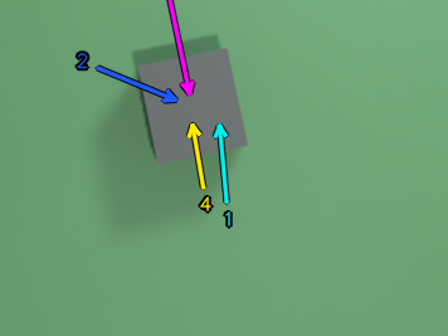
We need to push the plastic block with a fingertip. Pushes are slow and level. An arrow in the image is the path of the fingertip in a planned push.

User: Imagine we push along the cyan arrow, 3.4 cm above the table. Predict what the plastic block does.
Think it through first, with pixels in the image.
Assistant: The push goes from (226, 201) to (219, 125).
In the image, it goes mostly up.
The center of mass is at (191, 107).
The push's line passes right of the center of mass.
Pushing up, right of the center of mass, turns it counterclockwise.
Answer: It slides, and turns counterclockwise by about 15° (seen from above).
